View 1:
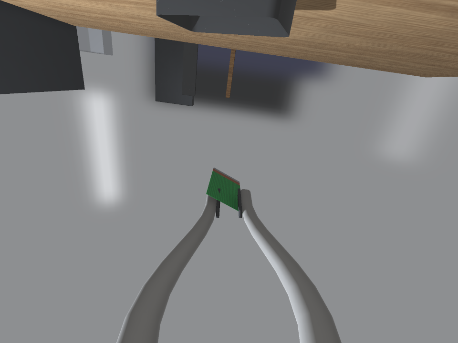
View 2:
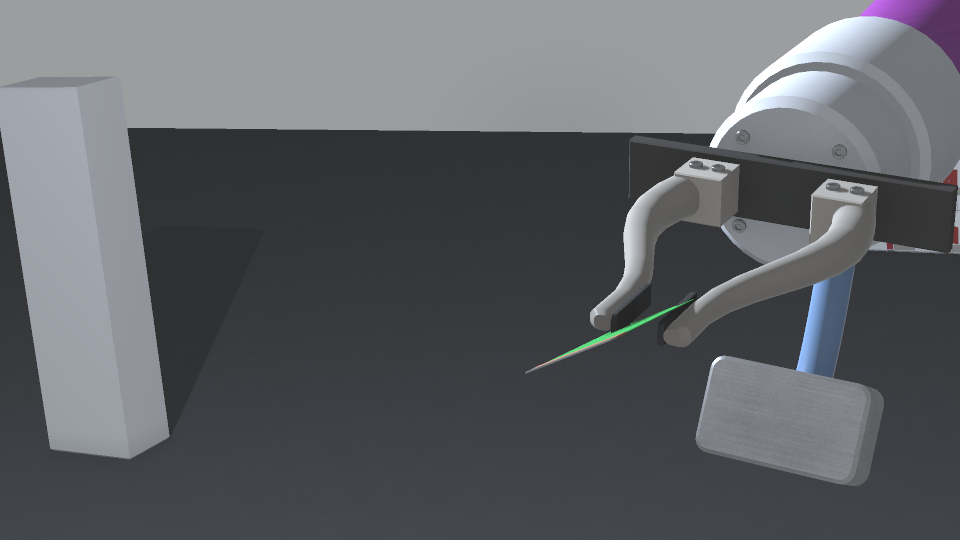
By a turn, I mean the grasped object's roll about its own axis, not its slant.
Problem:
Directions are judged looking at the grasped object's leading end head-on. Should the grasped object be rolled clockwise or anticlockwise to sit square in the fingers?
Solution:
clockwise

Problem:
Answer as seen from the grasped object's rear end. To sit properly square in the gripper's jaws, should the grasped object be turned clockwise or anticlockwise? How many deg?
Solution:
anticlockwise, 31°
